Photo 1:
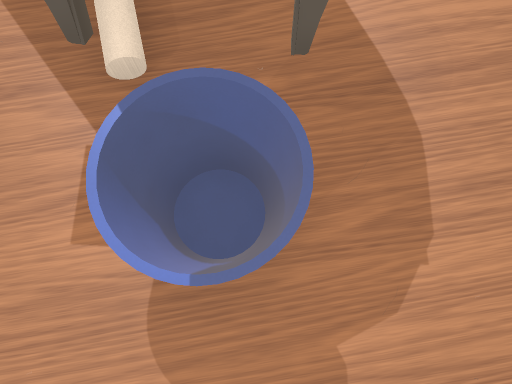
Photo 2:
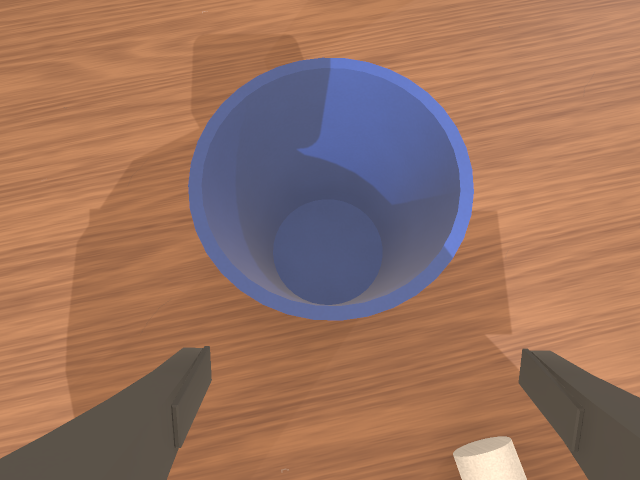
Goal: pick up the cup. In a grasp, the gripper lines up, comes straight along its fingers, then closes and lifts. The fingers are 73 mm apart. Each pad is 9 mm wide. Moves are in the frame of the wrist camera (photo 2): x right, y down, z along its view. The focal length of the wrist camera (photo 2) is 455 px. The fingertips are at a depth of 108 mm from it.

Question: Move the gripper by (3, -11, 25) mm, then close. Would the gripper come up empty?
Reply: Yes

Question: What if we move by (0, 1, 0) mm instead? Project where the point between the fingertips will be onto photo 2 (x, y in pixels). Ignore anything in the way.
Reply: (365, 368)

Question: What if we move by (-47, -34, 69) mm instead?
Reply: (226, 227)

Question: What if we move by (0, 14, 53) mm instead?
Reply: (350, 362)

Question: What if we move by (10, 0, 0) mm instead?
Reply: (407, 364)
